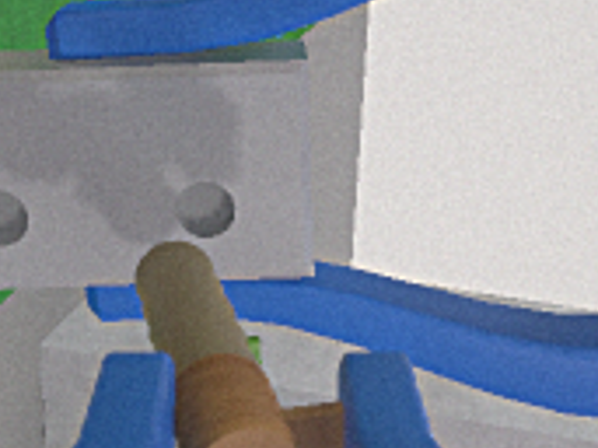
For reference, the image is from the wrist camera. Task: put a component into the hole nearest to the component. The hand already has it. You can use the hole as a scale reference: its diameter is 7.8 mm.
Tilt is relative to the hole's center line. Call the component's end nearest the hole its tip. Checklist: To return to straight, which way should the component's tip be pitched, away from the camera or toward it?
The tip should be pitched 2.6° toward the camera.

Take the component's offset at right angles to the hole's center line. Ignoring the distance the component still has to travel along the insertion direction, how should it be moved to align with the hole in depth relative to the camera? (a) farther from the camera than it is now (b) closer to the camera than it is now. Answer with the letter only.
b

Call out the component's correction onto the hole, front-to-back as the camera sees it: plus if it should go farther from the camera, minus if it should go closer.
-4 mm

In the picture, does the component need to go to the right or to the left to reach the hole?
It needs to go to the right.

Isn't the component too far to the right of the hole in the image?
No

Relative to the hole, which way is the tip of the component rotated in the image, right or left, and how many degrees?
Left, 10.5 degrees

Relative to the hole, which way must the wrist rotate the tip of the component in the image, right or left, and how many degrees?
Right, 10.5 degrees

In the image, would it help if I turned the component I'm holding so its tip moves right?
Yes
